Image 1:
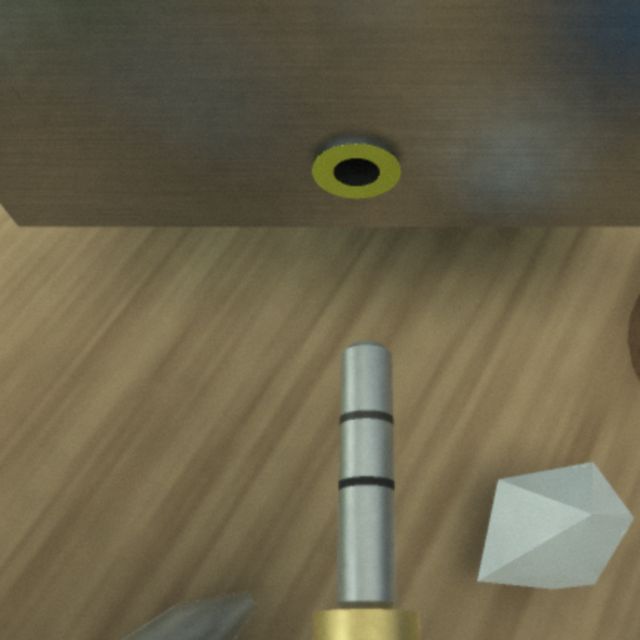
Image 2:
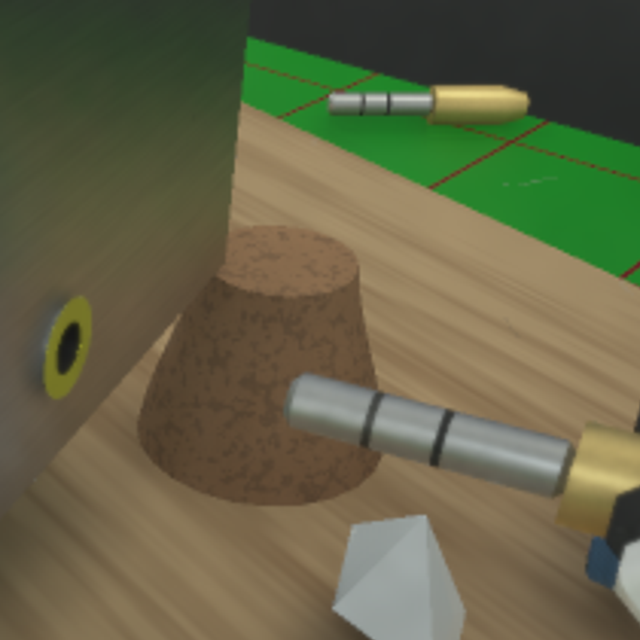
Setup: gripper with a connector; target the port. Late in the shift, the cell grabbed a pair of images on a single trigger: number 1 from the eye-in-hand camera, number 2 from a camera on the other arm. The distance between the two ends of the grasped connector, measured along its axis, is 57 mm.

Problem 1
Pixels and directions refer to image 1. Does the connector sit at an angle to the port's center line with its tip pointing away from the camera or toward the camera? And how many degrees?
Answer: 0 deg
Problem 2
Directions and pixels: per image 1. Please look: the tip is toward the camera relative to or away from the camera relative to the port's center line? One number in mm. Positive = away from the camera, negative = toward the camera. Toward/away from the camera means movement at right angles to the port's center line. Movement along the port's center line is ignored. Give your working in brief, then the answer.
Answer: Image 1: tip at (366, 348), port at (356, 172)
Image 2: tip at (290, 397), port at (68, 348)
Let g be the gap along the axis, d the offset away from image 1's camera, and s the offset to the right in image 1
s ≈ 1.4 mm
In image 1 it looks 21.4 mm out along the axis: 0.8 g + 0.6 d - 0.01 s = 21.4
In image 2 it looks -1.1 mm across the axis (down is positive): 0.83 d - 0.55 s = -1.1
Solving: g = 27.1 mm, d = -0.4 mm
=> -0.4
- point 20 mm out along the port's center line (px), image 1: (355, 298)
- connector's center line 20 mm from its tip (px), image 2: (471, 446)
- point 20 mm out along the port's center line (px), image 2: (225, 390)
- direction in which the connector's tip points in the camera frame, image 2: [-0.88, -0.28, 0.38]
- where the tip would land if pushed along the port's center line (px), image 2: (73, 339)
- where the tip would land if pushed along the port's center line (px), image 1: (366, 170)
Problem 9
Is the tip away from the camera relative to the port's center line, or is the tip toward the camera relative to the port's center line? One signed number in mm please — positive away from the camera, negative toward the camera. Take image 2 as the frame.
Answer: 1.0
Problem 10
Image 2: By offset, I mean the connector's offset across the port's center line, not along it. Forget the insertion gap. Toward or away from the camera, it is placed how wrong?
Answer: Too far away from the camera
